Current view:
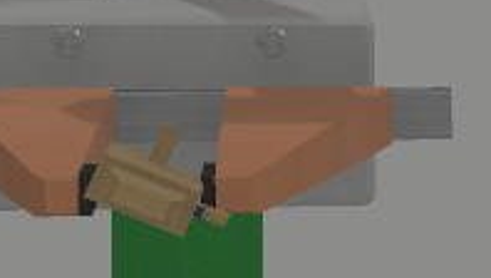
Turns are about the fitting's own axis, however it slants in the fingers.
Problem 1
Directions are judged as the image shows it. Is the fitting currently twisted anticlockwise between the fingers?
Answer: no
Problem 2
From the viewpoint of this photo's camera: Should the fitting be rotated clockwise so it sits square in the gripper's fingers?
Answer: no
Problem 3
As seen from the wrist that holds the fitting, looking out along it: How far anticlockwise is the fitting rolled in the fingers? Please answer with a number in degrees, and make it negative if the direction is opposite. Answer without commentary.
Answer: +24
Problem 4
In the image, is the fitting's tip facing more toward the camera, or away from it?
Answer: toward
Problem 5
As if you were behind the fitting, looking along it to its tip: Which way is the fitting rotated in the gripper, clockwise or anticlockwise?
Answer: anticlockwise
